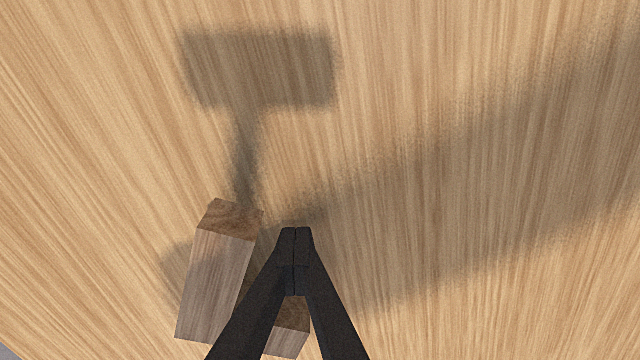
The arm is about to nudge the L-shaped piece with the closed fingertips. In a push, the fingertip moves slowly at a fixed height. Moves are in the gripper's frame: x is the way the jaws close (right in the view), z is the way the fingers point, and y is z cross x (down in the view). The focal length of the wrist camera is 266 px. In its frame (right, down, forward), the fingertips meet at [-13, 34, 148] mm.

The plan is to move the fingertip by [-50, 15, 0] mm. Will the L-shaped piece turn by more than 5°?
Yes.
